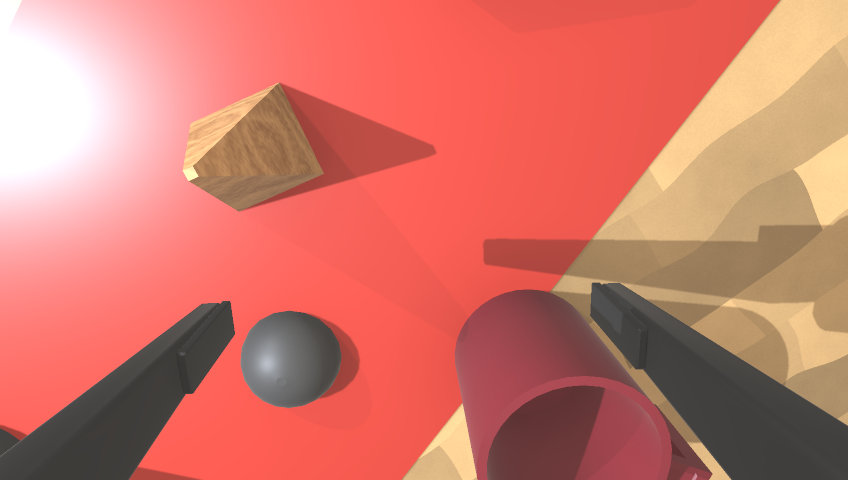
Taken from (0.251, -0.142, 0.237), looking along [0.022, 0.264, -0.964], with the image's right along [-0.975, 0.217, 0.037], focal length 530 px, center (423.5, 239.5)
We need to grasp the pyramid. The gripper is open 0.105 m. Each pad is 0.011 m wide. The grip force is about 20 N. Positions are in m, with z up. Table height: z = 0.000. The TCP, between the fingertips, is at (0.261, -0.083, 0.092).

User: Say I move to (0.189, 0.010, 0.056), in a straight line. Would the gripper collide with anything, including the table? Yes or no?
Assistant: Yes

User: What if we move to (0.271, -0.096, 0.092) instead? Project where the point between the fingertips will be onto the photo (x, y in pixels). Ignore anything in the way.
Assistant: (370, 273)

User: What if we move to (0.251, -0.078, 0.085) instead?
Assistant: (448, 306)
